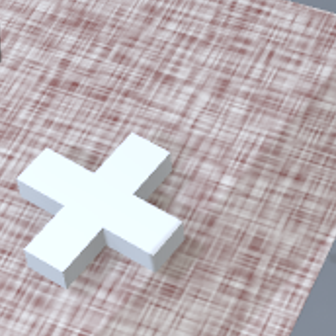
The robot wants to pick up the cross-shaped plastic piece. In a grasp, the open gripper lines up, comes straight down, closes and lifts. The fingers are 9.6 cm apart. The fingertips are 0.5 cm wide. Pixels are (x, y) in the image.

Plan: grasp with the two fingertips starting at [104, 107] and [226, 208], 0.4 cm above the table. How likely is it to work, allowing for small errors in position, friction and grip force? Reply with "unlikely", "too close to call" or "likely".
unlikely
